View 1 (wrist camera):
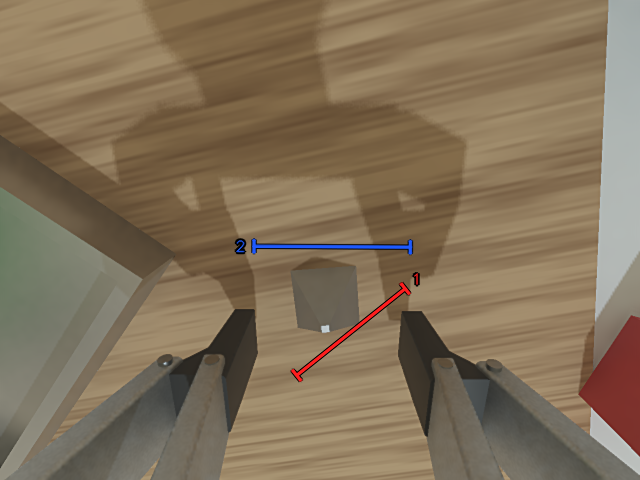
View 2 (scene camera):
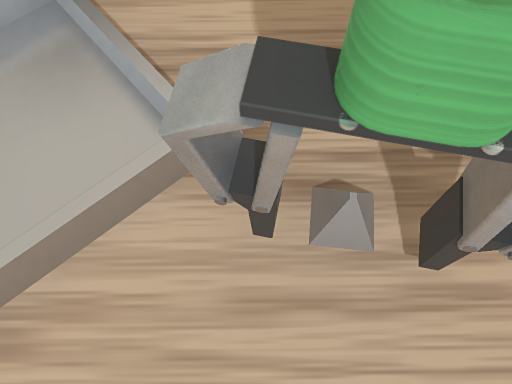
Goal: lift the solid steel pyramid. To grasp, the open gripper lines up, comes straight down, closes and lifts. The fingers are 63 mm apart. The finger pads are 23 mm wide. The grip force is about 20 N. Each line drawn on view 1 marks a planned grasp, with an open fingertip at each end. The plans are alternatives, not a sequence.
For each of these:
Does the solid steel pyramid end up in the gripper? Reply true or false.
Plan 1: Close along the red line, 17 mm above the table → false
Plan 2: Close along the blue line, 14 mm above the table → false
